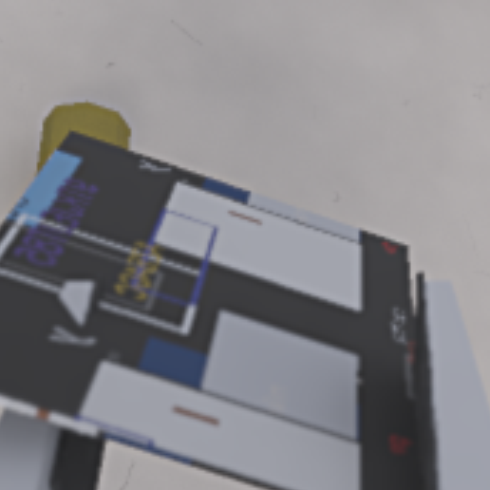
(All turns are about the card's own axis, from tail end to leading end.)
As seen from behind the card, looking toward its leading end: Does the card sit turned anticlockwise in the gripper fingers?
No
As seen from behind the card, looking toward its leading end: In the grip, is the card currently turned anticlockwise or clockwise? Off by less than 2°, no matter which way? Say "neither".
Clockwise
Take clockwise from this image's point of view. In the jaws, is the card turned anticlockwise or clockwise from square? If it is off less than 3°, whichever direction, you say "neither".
Clockwise
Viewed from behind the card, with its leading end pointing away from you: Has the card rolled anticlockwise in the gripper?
No
